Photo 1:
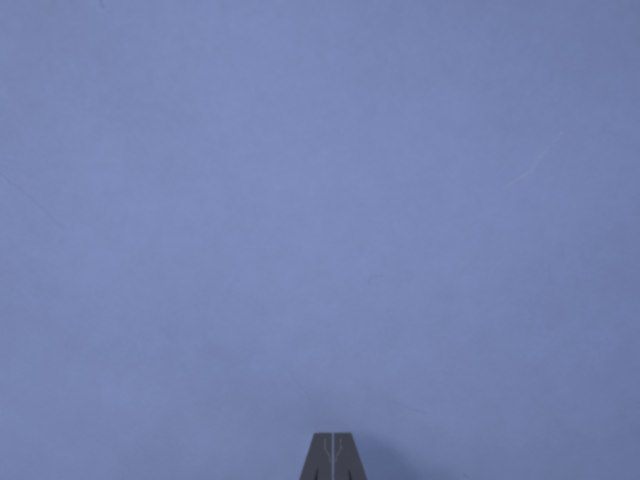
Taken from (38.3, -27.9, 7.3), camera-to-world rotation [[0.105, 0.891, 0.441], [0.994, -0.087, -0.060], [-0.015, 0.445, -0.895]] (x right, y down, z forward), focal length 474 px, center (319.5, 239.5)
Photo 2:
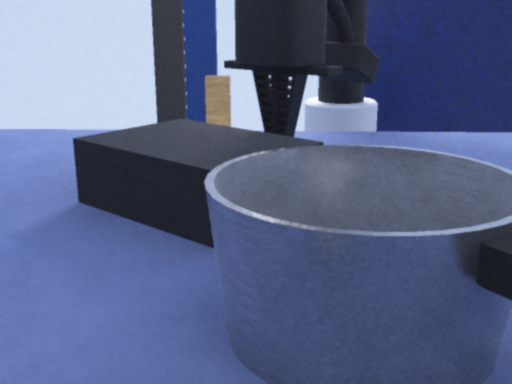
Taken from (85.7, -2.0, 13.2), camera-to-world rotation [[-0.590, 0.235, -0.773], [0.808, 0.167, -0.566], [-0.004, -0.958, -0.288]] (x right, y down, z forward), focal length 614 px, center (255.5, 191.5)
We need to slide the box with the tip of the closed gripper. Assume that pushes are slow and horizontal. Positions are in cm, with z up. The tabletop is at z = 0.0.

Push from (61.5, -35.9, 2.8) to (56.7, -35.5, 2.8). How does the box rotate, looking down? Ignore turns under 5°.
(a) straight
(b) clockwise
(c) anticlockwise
b
